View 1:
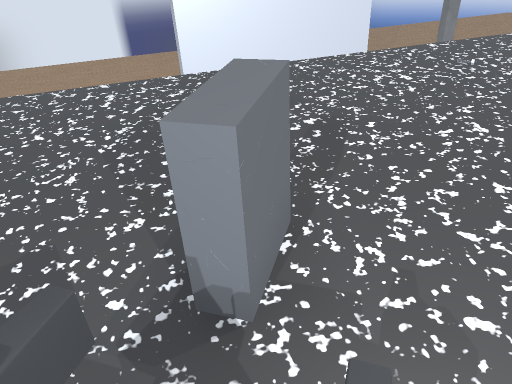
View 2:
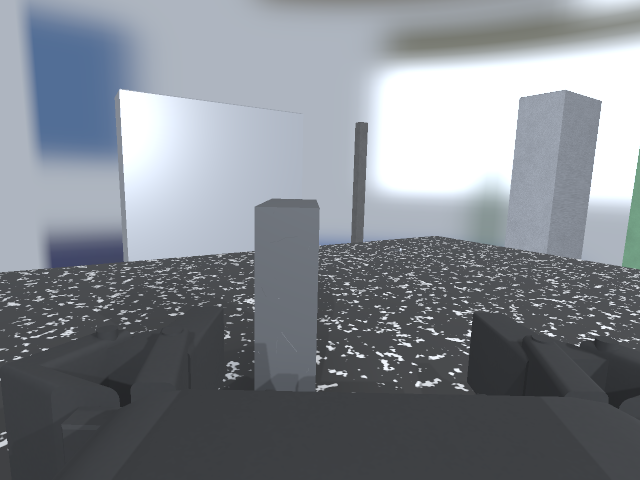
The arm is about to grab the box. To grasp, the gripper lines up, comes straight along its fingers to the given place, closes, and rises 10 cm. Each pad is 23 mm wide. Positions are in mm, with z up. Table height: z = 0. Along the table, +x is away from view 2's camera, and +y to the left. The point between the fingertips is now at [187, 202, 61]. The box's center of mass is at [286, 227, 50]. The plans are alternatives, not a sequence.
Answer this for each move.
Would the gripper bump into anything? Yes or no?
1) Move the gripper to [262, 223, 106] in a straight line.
No
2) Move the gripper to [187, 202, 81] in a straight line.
No
